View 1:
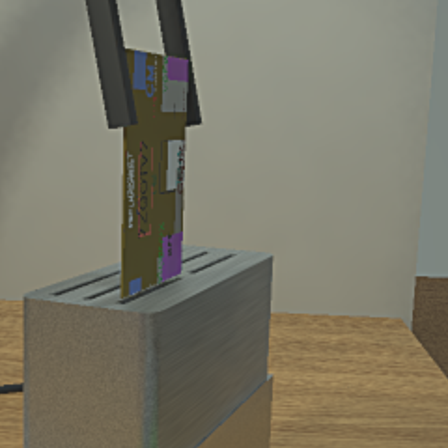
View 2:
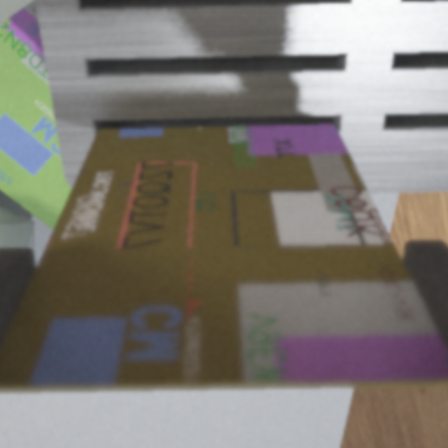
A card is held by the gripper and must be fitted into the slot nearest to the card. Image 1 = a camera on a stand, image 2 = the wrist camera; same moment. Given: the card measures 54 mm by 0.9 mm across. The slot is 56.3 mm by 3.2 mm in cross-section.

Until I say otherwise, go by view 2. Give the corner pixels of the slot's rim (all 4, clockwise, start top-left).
(94, 121), (340, 116), (339, 129), (95, 134)

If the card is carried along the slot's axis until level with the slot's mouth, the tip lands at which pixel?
(216, 126)

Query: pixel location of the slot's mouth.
(217, 125)

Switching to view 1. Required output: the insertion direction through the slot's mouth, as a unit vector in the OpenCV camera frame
[-0.03, 0.98, 0.17]

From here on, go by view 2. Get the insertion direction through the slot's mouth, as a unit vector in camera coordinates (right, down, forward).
[0.00, -0.55, 0.83]

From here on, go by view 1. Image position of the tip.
(153, 285)

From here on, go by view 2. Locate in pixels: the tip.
(216, 128)

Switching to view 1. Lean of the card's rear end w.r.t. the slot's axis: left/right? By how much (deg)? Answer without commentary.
0 degrees

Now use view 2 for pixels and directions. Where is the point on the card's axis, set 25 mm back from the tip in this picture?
(217, 172)

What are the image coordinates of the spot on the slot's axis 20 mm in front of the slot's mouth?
(217, 158)

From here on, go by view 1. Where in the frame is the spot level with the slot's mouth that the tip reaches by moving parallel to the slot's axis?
(153, 289)

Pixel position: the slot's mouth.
(152, 289)

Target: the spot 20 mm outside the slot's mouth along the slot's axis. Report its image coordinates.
(154, 237)

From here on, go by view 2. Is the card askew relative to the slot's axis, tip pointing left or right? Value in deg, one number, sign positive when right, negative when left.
0
